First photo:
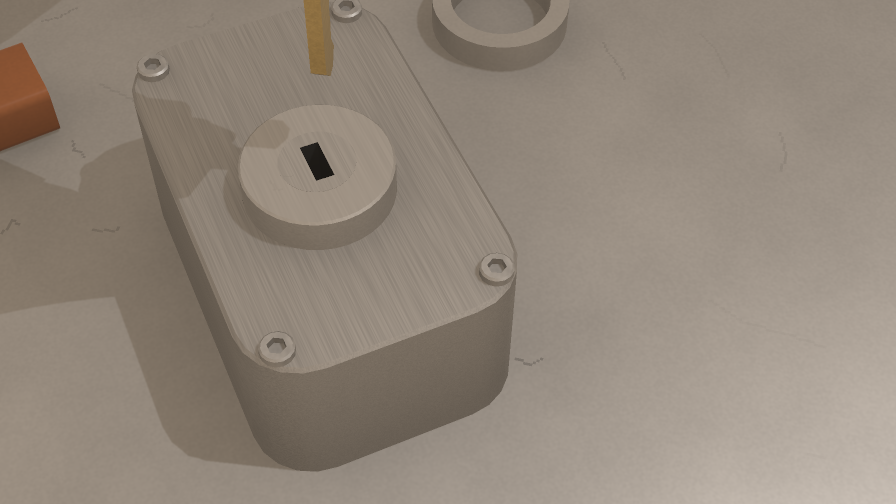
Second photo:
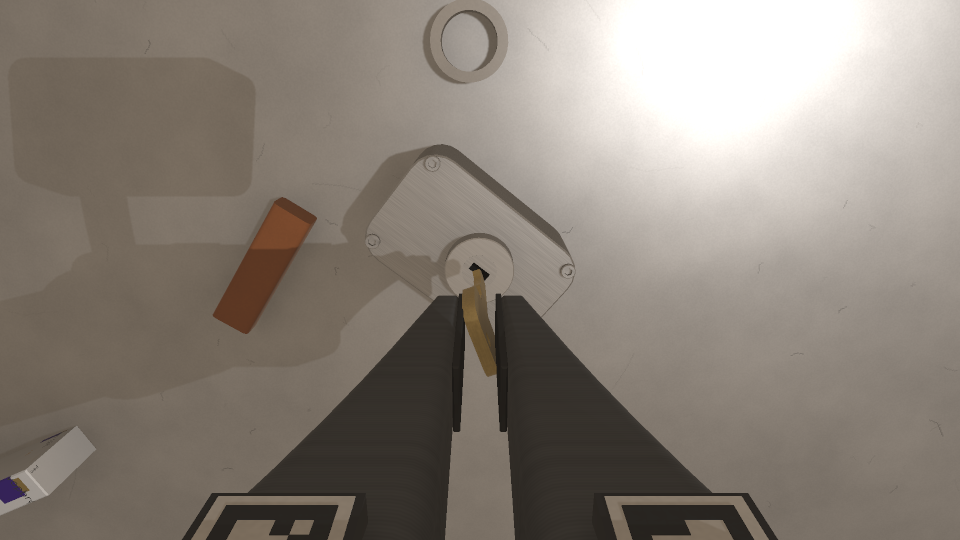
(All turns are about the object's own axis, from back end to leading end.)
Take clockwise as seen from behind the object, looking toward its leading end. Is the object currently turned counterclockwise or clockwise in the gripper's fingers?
counterclockwise
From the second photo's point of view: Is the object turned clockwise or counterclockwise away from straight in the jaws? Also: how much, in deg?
19.3 deg counterclockwise
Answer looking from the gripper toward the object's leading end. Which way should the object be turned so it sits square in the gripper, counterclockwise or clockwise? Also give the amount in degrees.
19.3 deg clockwise
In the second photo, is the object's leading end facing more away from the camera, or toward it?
away
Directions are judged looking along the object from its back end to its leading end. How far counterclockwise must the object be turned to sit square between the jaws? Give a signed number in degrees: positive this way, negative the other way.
-19.3
